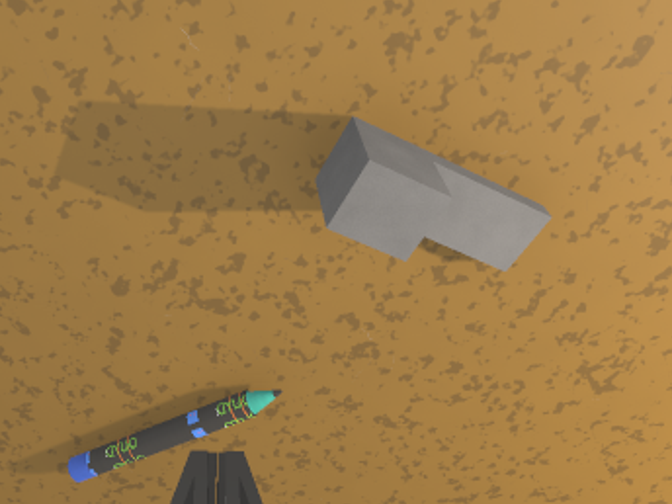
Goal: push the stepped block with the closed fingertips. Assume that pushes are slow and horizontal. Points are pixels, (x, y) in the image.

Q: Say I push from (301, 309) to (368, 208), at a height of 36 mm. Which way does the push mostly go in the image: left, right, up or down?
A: up

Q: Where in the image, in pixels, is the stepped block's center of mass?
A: (407, 196)

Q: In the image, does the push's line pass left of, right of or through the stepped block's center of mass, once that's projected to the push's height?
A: Left of it

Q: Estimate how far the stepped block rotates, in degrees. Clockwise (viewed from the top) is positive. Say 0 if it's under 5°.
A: 16
